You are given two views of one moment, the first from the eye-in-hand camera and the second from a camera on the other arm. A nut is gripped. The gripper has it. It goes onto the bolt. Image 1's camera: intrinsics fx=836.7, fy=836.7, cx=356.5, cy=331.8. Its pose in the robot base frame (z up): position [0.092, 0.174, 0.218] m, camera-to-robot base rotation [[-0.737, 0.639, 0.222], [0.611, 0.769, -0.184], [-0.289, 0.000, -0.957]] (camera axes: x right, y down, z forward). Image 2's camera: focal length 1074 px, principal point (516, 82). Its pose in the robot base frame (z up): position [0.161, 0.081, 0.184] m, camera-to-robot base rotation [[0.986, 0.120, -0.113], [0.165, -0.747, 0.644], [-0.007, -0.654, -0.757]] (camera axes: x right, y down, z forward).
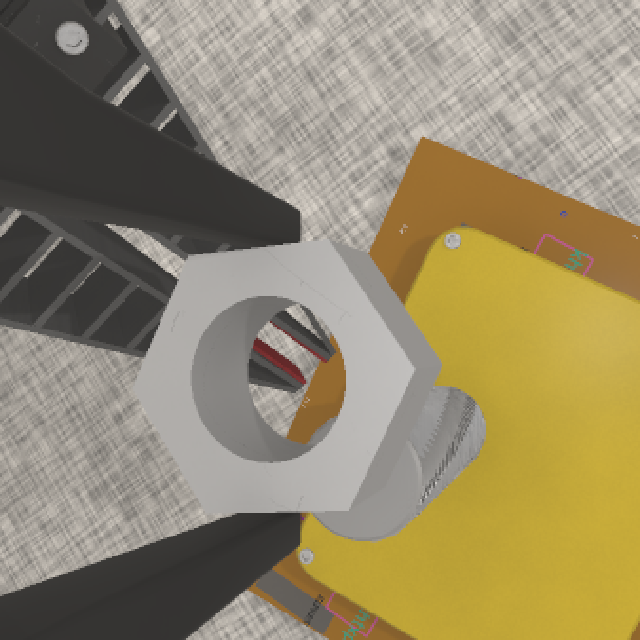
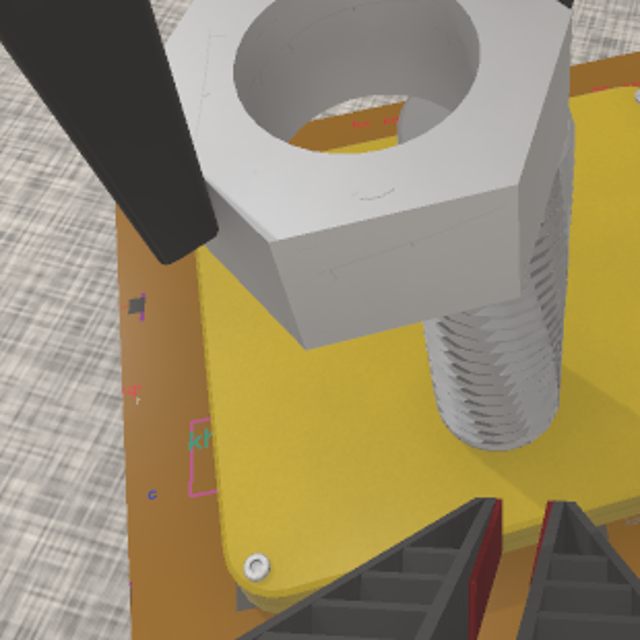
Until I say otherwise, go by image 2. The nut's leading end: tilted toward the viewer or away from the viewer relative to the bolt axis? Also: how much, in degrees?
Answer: 0 degrees

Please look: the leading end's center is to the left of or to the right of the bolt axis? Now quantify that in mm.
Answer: Left, 13.3 mm

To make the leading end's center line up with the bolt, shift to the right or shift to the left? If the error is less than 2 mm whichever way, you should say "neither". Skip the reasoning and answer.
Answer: Right

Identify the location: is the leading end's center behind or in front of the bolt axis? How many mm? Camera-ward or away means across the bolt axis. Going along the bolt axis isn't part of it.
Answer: In front, 14.4 mm

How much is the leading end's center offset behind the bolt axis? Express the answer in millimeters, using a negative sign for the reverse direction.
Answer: -14.4
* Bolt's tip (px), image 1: (358, 477)
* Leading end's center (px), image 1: (313, 373)
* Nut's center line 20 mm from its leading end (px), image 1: (267, 379)
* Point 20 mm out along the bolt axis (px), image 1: (321, 499)
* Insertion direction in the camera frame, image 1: [0.29, 0.00, 0.96]
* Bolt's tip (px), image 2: (485, 123)
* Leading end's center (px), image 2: (379, 176)
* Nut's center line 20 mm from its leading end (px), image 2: (358, 58)
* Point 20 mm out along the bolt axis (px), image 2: (480, 15)
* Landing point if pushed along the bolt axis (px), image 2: (388, 227)
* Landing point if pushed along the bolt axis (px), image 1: (333, 370)
